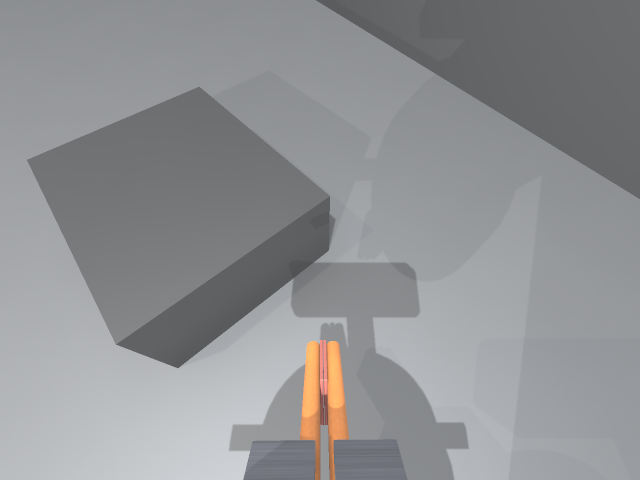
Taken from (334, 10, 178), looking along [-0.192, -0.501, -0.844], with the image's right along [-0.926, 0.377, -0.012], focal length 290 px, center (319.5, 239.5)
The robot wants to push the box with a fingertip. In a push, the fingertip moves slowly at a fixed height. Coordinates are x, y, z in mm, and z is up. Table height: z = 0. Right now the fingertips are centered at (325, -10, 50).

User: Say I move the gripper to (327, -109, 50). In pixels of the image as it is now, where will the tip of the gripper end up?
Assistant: (255, 193)

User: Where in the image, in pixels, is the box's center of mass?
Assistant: (190, 209)

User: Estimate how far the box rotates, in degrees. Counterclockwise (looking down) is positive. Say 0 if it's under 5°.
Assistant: 16
